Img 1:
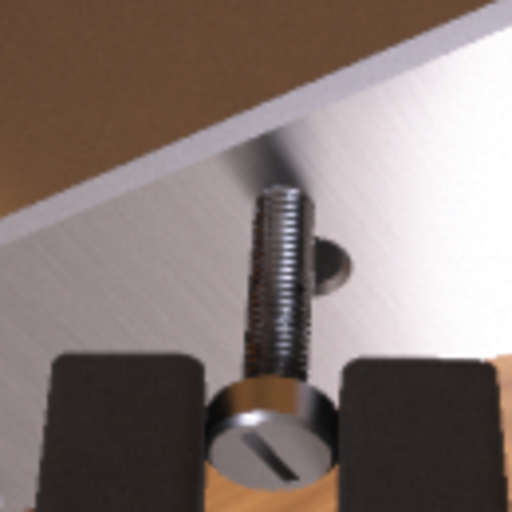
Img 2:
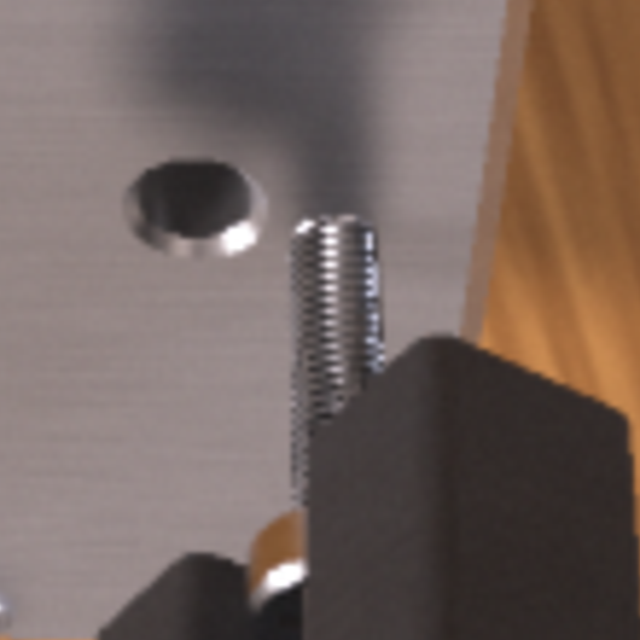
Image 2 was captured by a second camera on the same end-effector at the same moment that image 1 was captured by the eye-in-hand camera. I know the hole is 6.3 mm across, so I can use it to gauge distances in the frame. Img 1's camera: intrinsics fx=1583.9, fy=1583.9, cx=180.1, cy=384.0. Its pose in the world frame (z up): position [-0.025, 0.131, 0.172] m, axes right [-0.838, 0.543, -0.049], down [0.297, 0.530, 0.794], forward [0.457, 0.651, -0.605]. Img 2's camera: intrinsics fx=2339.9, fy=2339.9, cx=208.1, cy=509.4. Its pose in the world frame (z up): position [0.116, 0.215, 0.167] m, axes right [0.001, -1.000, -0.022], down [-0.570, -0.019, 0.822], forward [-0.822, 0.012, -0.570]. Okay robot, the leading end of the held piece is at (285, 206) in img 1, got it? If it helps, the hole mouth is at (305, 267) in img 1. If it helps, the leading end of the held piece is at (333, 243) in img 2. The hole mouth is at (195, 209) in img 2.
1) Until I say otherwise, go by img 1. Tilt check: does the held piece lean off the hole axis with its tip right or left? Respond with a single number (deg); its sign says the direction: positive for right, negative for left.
2
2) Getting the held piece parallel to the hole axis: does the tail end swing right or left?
right
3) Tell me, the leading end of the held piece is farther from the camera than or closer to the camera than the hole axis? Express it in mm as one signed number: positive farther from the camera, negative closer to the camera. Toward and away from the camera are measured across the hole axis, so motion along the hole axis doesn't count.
-8
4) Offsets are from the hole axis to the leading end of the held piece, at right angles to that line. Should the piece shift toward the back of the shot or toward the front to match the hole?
Toward the back
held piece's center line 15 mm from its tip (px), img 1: (276, 354)
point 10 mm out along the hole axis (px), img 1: (305, 362)
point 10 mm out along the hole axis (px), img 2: (190, 358)
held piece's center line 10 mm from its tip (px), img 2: (338, 388)
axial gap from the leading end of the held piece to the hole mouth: 0 mm
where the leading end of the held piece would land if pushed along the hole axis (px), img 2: (333, 240)
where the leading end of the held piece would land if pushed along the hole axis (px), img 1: (285, 204)
